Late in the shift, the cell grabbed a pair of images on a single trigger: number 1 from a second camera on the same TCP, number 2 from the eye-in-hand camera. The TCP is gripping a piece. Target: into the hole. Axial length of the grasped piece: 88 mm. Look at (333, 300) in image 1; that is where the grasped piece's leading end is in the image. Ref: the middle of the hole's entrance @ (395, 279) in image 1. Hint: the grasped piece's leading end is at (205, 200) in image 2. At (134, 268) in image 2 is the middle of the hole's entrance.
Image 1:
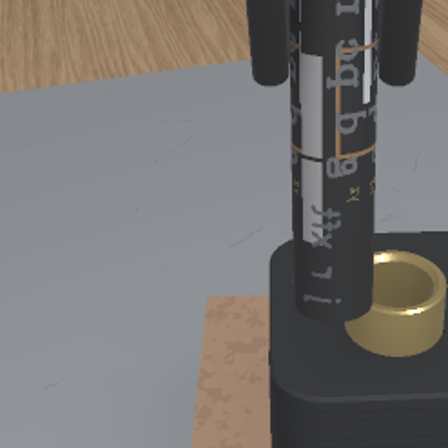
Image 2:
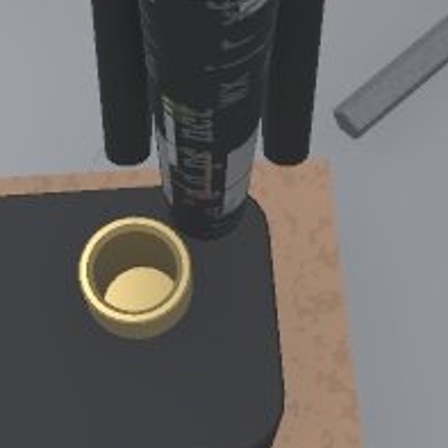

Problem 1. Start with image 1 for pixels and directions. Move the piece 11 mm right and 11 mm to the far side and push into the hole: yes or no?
No. Tilt the piece's upper end 7° to the near side, pivoting on its lower end. Then make that move, and slide it straight in.
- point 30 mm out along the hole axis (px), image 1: (403, 132)
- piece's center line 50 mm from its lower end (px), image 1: (333, 8)
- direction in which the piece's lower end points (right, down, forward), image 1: [0.00, 0.95, 0.31]
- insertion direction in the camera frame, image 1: [-0.01, 0.91, 0.42]
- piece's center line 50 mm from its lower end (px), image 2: (207, 89)
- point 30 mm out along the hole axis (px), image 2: (119, 199)
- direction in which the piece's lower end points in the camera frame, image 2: [0.00, 0.29, 0.96]
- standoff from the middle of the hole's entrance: 4 mm
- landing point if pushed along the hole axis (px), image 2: (205, 208)
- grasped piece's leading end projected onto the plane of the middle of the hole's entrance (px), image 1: (332, 317)
